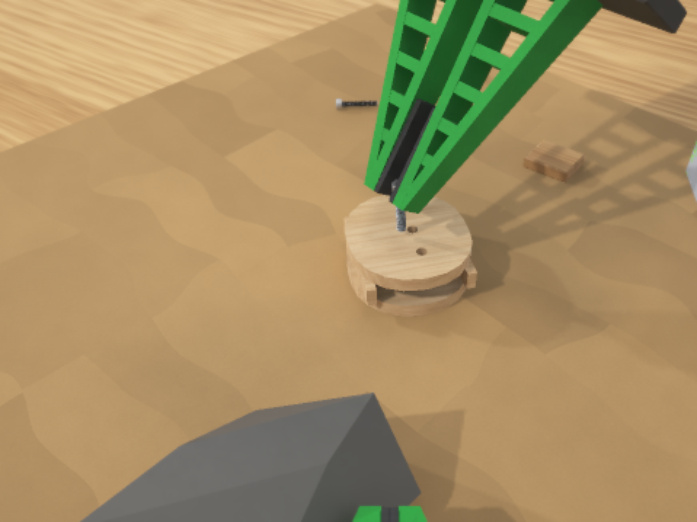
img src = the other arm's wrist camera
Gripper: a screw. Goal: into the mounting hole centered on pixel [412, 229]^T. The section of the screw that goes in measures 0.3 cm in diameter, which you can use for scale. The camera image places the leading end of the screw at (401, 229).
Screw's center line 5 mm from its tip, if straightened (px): (401, 216)
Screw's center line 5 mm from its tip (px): (400, 216)
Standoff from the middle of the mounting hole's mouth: 0.26 cm
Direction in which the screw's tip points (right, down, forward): [0.05, 0.69, 0.72]
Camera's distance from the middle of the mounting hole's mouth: 22.0 cm
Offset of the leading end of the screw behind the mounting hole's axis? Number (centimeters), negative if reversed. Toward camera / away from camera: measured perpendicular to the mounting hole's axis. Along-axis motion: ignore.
-0.31
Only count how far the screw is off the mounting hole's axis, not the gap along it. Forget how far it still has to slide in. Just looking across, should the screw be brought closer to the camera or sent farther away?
farther away
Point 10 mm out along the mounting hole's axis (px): (413, 204)
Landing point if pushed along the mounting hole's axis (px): (401, 235)
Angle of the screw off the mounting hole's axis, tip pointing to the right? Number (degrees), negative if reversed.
3
